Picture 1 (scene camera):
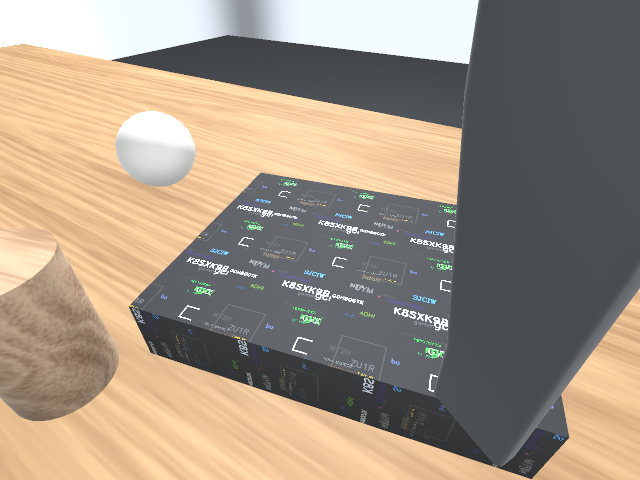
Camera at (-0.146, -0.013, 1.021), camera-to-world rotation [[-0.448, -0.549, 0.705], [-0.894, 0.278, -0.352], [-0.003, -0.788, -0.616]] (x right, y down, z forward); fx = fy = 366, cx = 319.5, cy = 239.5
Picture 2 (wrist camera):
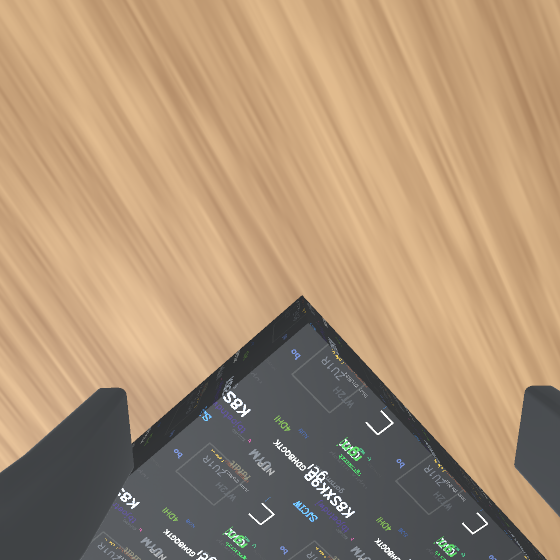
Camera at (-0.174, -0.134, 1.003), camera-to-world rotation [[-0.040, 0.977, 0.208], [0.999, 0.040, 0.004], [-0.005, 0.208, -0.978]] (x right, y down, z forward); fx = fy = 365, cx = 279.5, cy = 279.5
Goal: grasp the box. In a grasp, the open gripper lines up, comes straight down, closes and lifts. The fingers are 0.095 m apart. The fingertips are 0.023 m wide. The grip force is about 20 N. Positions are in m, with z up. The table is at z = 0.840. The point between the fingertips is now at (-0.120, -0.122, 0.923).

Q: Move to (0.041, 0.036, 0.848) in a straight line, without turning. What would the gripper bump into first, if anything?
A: The box
